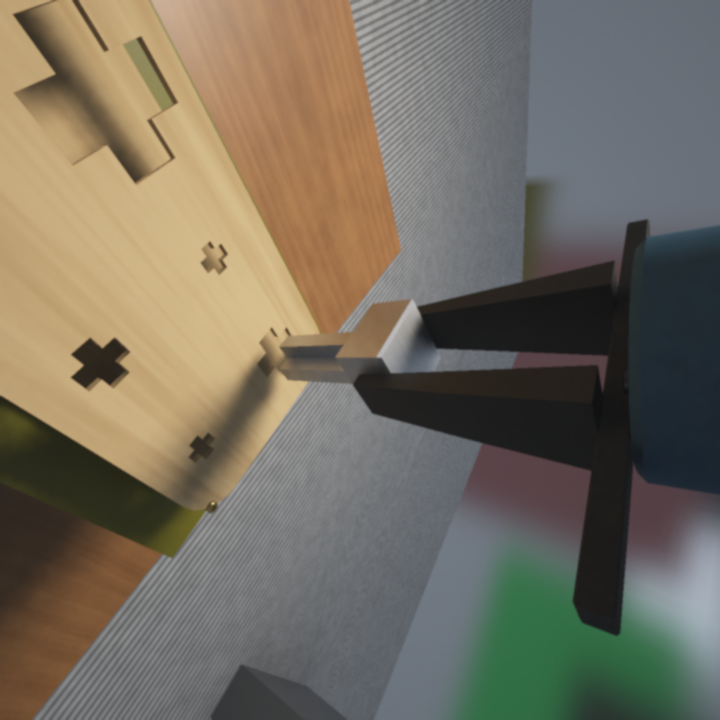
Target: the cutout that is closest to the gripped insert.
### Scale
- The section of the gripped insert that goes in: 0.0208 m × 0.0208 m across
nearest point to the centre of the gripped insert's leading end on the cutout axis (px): [296, 356]
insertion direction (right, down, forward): [-0.84, -0.19, 0.51]
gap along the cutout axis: 12 mm
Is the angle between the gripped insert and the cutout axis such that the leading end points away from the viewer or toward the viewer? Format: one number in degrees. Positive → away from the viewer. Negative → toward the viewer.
10.0
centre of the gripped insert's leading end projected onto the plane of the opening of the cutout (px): [275, 353]
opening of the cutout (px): [277, 352]
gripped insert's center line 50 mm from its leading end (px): [384, 357]
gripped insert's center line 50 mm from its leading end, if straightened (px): [392, 382]
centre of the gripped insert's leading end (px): [295, 358]
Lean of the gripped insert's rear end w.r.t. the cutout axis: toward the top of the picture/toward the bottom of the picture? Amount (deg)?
up, 9.6 deg
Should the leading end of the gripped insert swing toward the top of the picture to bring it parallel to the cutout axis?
yes
